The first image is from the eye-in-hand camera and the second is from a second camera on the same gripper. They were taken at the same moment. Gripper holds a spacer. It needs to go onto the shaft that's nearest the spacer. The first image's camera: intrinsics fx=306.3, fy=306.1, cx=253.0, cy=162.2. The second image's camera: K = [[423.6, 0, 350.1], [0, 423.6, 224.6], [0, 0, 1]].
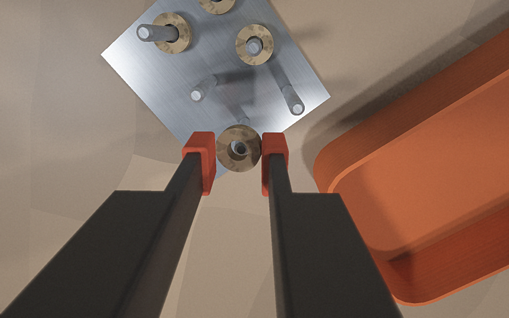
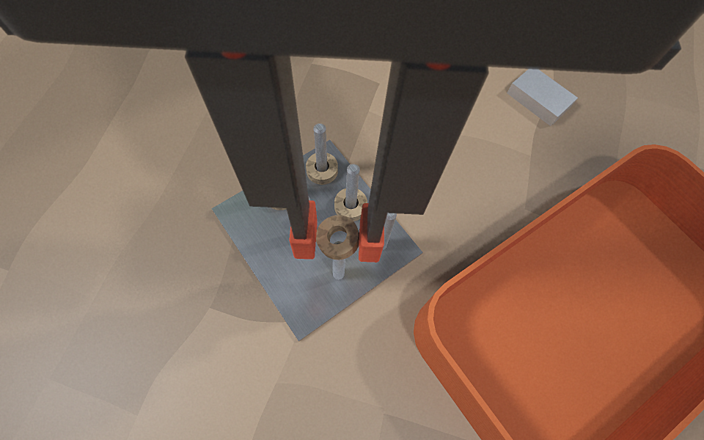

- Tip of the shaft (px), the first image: (241, 150)
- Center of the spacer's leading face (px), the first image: (241, 145)
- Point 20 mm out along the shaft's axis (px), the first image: (238, 168)
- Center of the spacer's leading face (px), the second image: (339, 240)
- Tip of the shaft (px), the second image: (339, 246)
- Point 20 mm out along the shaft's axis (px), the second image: (339, 230)
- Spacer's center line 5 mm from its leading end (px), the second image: (337, 235)
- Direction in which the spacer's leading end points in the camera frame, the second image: [0.16, 0.39, 0.91]
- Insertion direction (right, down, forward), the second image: [-0.03, 0.39, 0.92]
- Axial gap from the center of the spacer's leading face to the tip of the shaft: 1.9 mm
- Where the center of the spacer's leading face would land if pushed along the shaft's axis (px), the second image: (339, 241)
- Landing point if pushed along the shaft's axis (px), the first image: (241, 144)
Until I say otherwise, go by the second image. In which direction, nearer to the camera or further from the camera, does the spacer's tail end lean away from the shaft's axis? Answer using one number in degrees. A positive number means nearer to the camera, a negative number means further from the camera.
0
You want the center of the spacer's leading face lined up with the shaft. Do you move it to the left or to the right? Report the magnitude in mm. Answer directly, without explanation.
Left, 0.1 mm
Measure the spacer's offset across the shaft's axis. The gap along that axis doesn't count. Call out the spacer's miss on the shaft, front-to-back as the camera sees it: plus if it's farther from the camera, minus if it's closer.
+2.6 mm
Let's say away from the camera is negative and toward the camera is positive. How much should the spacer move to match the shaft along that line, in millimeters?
+2.6 mm
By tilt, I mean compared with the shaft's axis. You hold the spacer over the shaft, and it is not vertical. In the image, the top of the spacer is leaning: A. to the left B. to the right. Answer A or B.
A
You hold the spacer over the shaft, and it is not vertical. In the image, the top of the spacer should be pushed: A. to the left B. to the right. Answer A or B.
B
